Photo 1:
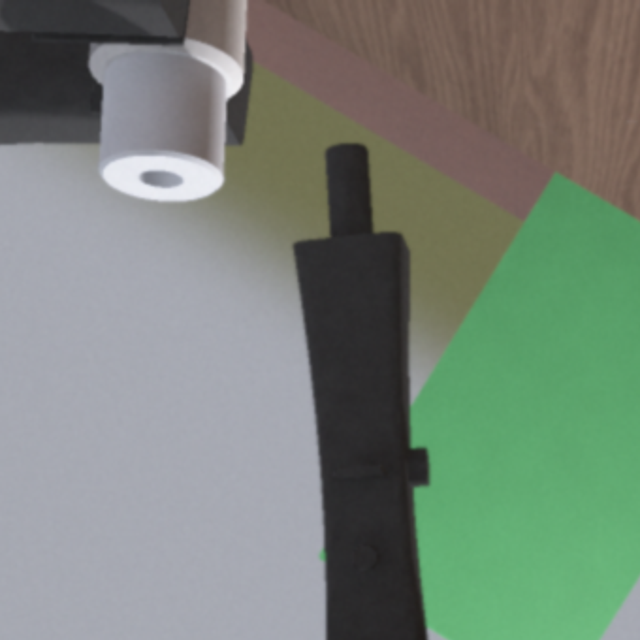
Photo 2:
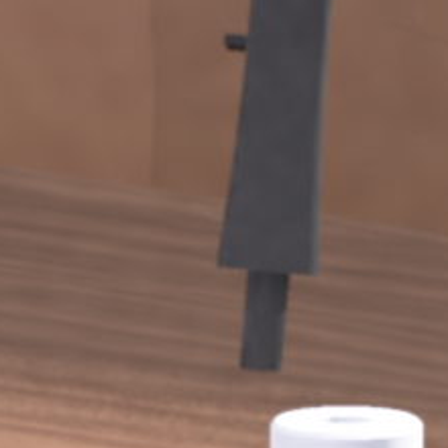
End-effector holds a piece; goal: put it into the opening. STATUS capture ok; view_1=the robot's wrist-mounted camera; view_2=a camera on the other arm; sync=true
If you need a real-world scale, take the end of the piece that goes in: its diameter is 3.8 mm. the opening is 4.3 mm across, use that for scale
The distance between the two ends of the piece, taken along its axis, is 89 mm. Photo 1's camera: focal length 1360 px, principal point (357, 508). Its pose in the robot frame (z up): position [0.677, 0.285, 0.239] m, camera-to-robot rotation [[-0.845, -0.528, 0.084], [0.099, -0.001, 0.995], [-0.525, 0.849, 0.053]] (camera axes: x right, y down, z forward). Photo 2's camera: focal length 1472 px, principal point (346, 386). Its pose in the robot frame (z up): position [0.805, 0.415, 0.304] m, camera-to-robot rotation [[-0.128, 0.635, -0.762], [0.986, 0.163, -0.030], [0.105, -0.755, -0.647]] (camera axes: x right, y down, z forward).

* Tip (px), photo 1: (346, 149)
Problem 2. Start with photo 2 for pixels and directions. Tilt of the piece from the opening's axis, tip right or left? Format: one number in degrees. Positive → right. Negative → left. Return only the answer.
-5.4
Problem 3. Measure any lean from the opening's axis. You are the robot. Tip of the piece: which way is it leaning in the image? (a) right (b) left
b
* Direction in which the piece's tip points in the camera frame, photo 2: [-0.09, 0.99, 0.08]
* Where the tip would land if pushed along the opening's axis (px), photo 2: (260, 382)
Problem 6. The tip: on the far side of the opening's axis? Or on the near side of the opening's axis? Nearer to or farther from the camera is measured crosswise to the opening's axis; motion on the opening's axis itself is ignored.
Far side
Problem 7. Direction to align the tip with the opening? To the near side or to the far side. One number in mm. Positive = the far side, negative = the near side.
-19.3
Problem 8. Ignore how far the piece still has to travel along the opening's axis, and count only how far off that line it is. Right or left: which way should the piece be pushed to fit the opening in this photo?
It should be pushed to the right.
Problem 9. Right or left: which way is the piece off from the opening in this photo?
It's off to the left.
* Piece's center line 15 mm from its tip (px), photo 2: (274, 202)
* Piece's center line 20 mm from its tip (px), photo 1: (361, 377)
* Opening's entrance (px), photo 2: (346, 419)
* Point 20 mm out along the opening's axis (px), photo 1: (150, 384)
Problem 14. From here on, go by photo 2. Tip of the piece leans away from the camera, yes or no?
No
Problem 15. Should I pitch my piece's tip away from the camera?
Yes.
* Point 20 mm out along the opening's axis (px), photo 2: (346, 158)
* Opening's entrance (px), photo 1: (161, 179)
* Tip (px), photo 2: (260, 369)
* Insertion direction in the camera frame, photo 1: [0.03, -0.99, 0.15]
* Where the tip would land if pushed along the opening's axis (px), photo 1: (346, 137)
